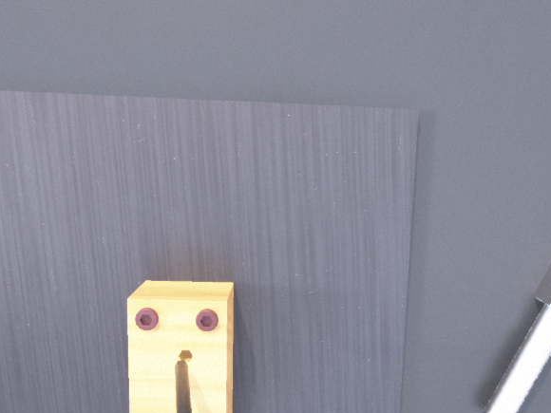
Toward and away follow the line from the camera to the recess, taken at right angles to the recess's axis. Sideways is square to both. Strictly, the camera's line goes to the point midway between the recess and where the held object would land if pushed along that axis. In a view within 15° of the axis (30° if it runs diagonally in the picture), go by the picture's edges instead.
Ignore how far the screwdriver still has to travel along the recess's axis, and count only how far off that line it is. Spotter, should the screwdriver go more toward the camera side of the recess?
Yes
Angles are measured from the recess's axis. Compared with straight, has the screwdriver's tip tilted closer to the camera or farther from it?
Farther from the camera.
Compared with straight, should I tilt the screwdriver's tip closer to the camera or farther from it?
Closer to the camera.
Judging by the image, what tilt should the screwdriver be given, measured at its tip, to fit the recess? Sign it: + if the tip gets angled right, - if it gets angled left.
8°
